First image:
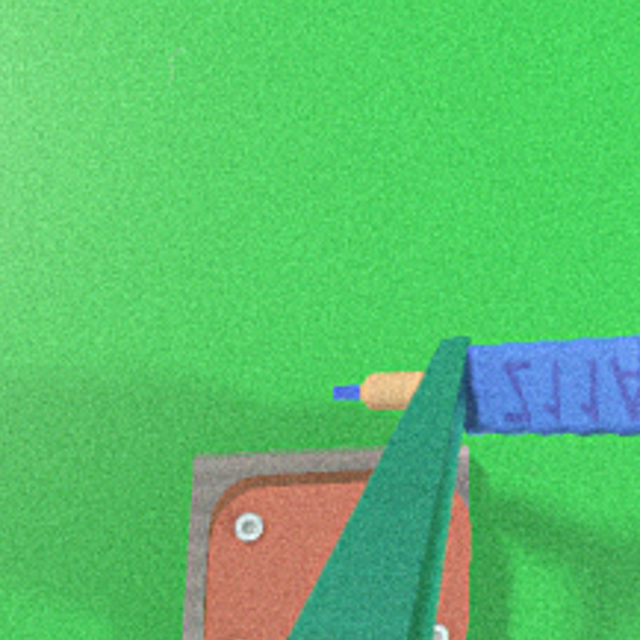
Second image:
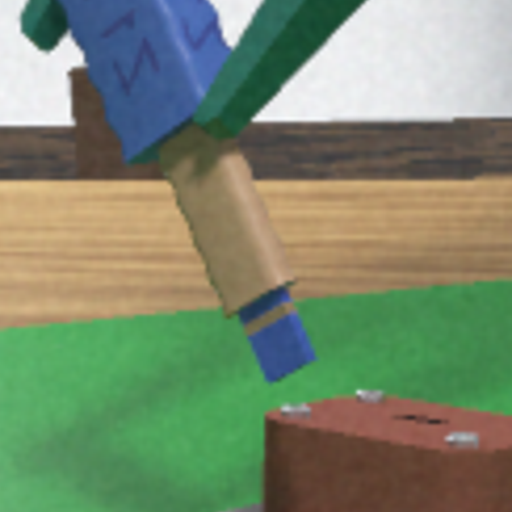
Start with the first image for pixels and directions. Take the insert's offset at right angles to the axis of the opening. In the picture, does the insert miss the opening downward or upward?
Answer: It misses upward in the picture.
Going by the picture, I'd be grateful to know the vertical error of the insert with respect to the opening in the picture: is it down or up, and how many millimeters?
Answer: Up, 31.0 mm
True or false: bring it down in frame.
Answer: True
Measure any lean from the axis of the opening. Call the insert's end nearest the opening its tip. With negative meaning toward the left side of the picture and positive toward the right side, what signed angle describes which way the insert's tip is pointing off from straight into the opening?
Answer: -29°
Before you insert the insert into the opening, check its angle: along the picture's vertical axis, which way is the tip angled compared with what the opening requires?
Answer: Down
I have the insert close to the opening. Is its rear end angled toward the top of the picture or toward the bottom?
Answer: Top
